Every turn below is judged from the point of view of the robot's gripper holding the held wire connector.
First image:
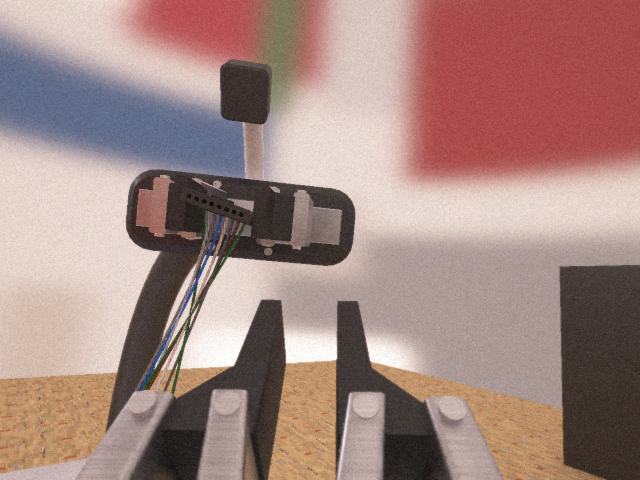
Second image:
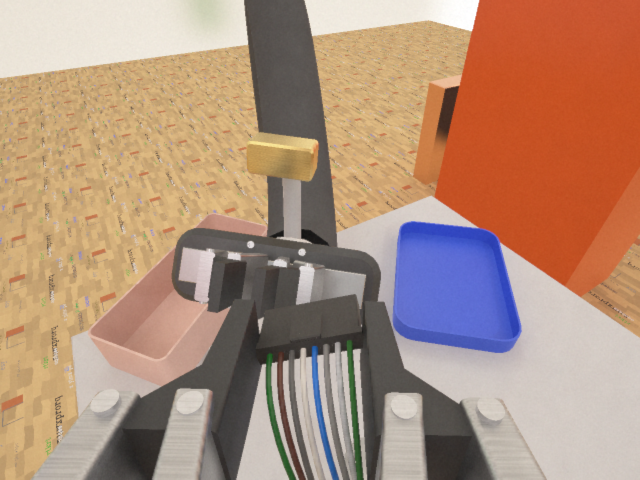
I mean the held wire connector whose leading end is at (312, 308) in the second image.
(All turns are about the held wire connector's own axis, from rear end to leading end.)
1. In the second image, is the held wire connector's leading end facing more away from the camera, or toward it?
away
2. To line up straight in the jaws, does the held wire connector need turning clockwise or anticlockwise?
clockwise
